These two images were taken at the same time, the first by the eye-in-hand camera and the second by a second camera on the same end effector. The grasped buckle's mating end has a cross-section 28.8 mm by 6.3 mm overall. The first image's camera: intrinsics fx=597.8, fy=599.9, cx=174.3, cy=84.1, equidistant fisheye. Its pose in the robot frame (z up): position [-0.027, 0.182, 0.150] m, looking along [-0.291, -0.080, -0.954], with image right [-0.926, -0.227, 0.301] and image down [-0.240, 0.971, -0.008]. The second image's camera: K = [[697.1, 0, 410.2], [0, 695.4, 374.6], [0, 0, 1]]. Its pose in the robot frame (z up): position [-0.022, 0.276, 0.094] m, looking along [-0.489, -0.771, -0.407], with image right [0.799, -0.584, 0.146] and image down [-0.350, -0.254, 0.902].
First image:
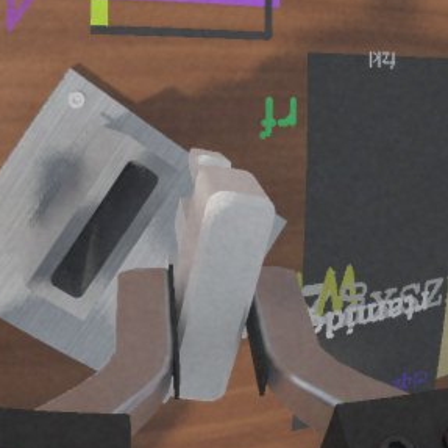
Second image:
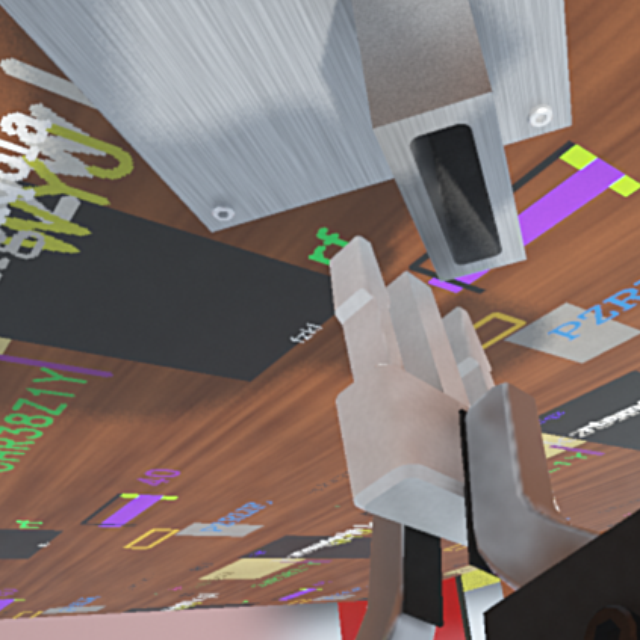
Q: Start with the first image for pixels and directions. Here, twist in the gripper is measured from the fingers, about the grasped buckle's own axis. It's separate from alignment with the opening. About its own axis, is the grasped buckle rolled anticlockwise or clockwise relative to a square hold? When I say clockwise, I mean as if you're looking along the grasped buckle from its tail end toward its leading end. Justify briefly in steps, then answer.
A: Across its leading end, its midline runs from (177, 209) to (207, 214)
Square in the fingers, that would run from (176, 212) to (208, 212)
So it's rolled about 11° clockwise
Final answer: Clockwise
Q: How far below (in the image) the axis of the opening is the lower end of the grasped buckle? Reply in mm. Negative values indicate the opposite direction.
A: -3.3
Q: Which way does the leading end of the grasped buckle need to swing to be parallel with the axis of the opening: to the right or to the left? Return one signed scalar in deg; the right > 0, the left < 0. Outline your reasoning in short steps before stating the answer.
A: Leading end at (192, 212)
30 mm back along its center line: (208, 273)
If it were straight, that would be at (256, 248)
The difference has a component of 44.5 px to the left
At about 6.01 px/mm, that's 44.5 / 6.01 = 7.4 mm
Its tail end leans asin(7.4 / 30) = 14° that way, so its leading end points to the right
Final answer: -14
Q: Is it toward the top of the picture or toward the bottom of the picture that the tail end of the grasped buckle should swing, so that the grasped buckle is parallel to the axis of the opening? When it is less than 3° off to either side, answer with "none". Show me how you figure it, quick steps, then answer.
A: Leading end at (192, 212)
30 mm back along its center line: (208, 273)
If it were straight, that would be at (256, 248)
The difference has a component of 22.5 px toward the bottom of the picture
At about 6.16 px/mm, that's 22.5 / 6.16 = 3.7 mm
Its tail end leans asin(3.7 / 30) = 7° that way, so its leading end points toward the top of the picture
Final answer: Up
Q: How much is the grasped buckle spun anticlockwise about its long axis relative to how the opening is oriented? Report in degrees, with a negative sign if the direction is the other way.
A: 25
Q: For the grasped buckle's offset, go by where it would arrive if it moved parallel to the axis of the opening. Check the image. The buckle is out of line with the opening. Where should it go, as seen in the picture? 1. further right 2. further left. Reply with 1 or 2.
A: 2
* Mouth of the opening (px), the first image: (104, 230)
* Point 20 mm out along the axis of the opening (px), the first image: (127, 257)
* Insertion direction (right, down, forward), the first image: [-0.30, 0.01, 0.95]
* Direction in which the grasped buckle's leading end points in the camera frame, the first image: [-0.05, -0.11, 0.99]
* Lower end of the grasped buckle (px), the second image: (403, 289)
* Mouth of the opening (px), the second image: (461, 204)
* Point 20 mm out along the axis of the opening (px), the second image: (489, 331)
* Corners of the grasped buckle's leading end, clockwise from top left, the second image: (327, 262), (358, 234), (469, 313), (440, 335)
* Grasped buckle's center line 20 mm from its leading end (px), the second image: (432, 387)
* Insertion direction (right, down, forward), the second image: [-0.15, -0.90, 0.41]
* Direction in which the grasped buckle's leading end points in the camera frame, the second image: [-0.21, -0.75, 0.63]
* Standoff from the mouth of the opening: 2.9 mm
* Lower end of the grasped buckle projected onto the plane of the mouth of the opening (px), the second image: (400, 273)
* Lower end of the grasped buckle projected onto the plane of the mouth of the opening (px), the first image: (187, 209)
